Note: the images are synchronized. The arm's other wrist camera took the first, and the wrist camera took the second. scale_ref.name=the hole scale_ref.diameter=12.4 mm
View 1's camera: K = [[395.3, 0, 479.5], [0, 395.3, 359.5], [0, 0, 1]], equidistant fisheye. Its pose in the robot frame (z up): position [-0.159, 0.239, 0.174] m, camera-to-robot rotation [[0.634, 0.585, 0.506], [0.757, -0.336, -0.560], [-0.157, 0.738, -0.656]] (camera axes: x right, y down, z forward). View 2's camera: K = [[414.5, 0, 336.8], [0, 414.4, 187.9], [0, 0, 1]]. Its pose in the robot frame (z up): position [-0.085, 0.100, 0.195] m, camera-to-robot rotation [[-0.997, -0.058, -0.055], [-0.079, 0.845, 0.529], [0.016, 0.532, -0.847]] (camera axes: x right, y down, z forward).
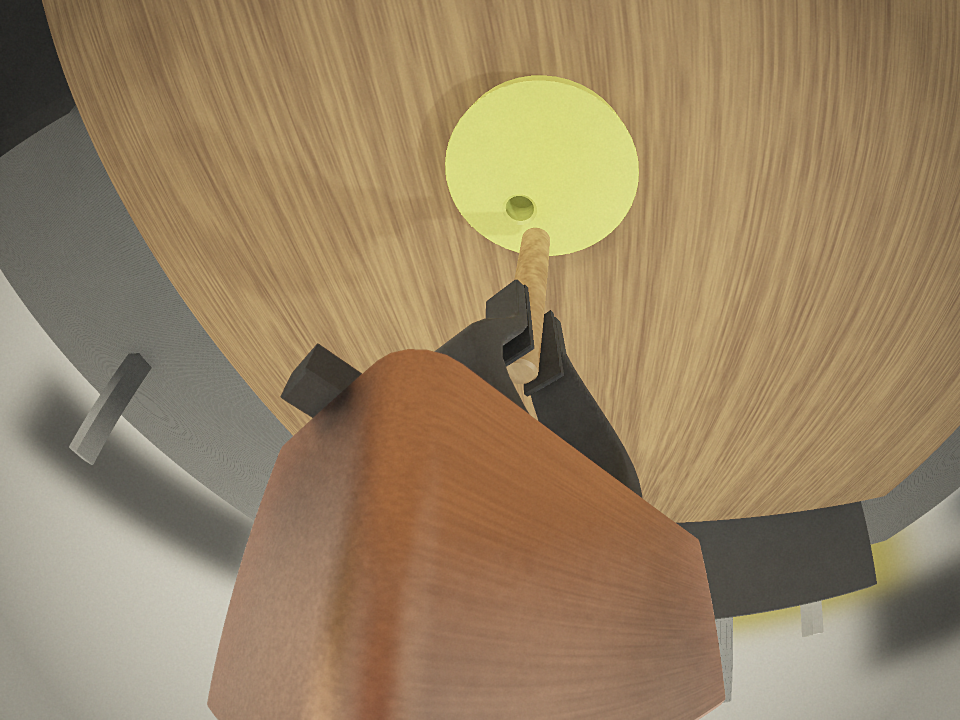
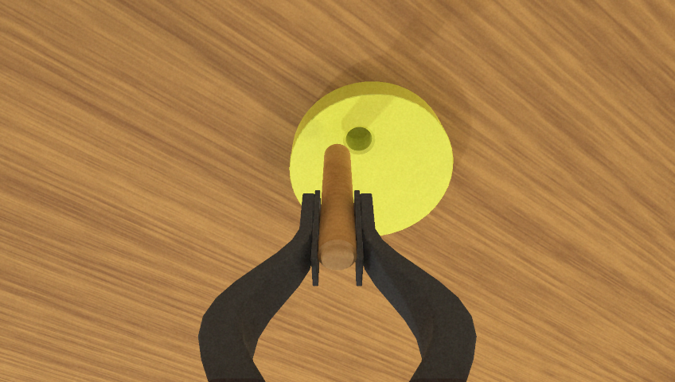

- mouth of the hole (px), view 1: (519, 209)
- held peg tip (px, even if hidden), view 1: (536, 238)
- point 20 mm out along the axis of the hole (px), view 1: (515, 232)
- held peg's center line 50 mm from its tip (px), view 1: (525, 321)
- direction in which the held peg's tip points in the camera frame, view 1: [0.18, -0.76, 0.62]
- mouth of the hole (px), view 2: (359, 140)
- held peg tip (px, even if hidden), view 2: (337, 155)
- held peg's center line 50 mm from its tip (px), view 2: (337, 217)
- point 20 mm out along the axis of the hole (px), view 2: (361, 160)
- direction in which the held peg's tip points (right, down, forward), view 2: [0.00, -0.50, 0.87]
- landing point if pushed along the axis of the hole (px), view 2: (336, 143)
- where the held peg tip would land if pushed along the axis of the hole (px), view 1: (537, 224)
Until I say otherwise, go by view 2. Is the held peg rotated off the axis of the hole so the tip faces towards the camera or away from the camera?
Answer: away
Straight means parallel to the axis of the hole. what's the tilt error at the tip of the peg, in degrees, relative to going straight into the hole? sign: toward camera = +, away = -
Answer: -2°
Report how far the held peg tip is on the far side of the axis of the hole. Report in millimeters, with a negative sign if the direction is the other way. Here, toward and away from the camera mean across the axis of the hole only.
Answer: +0.4
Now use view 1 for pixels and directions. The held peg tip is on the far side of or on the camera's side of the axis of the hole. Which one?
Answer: far side
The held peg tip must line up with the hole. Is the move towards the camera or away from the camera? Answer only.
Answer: towards
